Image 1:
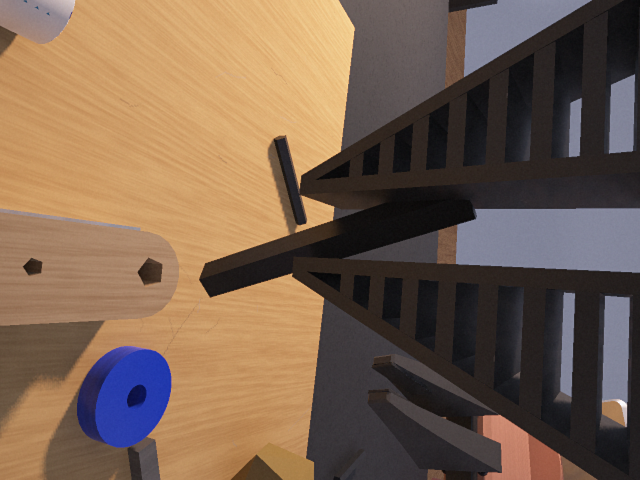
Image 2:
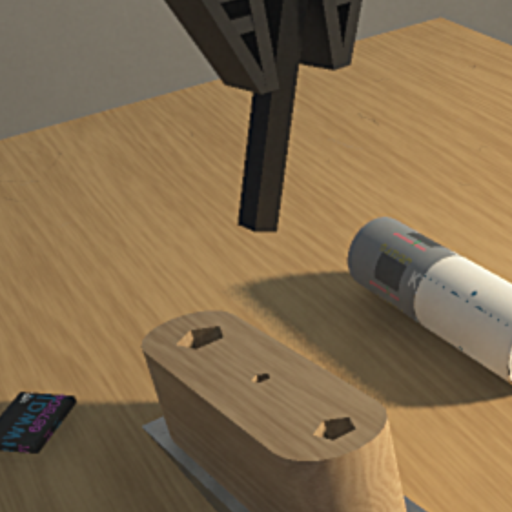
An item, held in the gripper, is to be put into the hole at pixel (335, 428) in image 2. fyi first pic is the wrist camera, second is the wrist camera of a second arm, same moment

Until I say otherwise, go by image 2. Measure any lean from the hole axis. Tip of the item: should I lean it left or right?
Right.

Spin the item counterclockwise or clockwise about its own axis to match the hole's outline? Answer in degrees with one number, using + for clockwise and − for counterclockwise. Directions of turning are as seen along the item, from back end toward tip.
-1

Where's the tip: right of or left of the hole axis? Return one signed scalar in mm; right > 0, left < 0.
-5.1

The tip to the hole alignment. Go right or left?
right

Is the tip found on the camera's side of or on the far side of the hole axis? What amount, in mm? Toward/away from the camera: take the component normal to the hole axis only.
far side, 11.7 mm
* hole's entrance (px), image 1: (151, 272)
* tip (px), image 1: (211, 280)
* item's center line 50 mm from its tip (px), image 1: (454, 204)
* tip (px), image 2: (258, 226)
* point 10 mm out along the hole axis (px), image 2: (324, 382)
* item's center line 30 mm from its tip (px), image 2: (279, 53)
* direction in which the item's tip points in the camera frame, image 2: [-0.16, 0.89, 0.43]
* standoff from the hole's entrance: 37.5 mm
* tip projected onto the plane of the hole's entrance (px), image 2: (302, 405)
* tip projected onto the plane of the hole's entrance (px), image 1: (107, 270)
